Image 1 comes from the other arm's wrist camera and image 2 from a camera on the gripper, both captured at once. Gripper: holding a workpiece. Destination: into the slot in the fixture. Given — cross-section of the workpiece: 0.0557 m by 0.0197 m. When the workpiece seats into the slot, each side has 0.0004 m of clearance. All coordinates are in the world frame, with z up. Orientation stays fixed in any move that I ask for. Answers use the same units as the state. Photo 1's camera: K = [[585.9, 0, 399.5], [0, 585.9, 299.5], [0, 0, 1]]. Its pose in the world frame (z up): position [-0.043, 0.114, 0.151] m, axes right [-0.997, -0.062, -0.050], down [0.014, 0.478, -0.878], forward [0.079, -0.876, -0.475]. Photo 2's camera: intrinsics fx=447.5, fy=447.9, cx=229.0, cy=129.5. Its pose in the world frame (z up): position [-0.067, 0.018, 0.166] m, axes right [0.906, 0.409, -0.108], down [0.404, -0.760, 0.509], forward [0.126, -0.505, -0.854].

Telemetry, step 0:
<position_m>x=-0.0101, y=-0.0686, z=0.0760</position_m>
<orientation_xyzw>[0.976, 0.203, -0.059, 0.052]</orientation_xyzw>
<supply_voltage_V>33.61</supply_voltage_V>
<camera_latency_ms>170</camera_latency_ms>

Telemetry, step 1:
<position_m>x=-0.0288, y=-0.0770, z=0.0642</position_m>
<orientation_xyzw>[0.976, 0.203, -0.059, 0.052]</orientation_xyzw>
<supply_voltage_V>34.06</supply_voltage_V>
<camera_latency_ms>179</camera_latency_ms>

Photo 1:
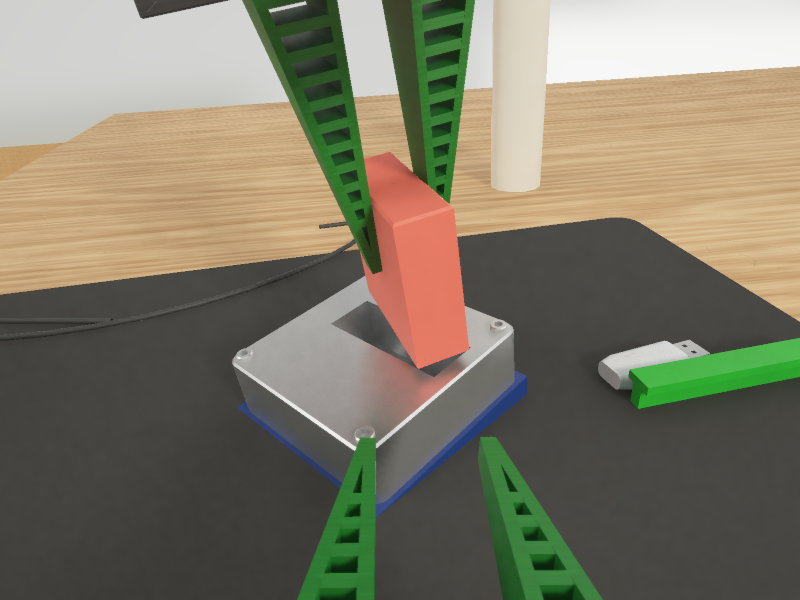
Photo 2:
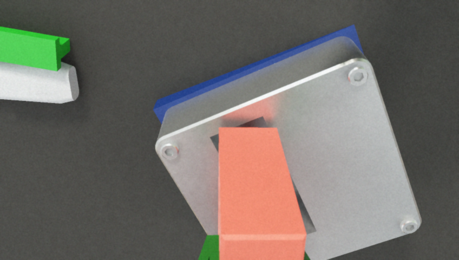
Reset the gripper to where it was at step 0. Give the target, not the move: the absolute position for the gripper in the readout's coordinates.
x=-0.0101, y=-0.0686, z=0.0760
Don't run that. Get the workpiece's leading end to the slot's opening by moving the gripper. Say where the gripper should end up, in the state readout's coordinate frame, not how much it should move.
x=-0.0218, y=-0.0738, z=0.0591
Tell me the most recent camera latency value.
179 ms
